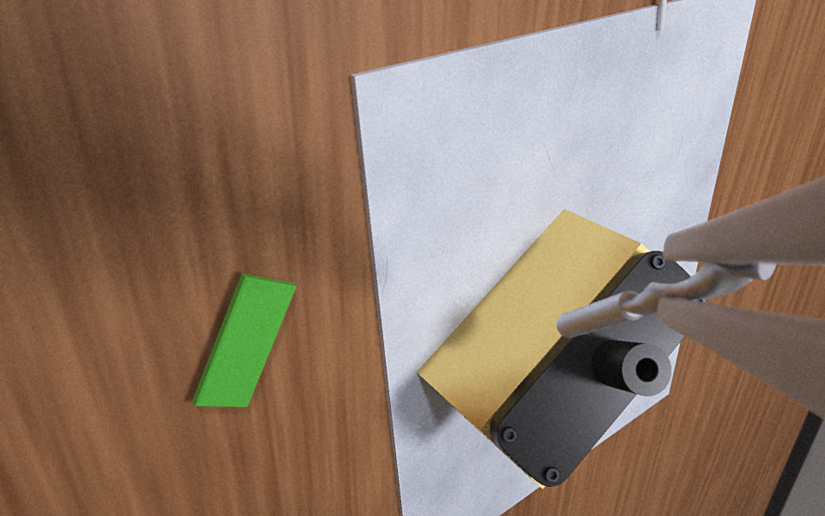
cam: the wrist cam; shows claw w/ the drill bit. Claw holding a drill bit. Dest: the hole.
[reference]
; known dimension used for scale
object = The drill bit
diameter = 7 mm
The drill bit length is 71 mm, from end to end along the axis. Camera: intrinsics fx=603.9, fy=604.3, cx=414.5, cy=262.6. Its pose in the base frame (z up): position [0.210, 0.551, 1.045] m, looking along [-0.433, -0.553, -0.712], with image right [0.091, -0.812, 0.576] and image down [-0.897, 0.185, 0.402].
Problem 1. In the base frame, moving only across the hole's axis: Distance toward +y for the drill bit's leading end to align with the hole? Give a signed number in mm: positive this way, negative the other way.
-28.3

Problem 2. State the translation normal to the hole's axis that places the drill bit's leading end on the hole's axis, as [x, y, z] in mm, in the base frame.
[-11.9, -28.3, 24.5]

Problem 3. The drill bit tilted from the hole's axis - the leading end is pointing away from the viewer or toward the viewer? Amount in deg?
6.1° toward

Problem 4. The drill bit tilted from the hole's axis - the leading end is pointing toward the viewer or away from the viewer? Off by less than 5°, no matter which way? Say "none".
toward

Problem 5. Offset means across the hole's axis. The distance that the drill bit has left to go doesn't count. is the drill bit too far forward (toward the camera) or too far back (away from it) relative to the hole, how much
too far forward, 38.2 mm

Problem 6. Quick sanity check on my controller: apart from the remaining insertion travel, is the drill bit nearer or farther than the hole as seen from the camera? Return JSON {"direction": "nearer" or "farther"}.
{"direction": "nearer"}

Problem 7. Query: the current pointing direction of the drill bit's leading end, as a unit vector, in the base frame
[-0.65, -0.27, -0.71]

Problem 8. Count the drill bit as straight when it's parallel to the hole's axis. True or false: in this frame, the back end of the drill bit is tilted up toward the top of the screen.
True

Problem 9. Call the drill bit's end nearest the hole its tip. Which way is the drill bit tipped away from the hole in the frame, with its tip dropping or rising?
dropping
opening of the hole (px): (647, 369)
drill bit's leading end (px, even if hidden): (566, 325)
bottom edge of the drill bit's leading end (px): (566, 335)
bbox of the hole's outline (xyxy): [636, 358, 657, 381]
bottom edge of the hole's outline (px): (645, 381)
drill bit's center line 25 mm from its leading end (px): (616, 310)
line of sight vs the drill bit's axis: 30.0°
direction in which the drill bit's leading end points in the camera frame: [-0.25, 0.25, 0.94]
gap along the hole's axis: 24.0 mm
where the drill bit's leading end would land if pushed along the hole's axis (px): (538, 323)
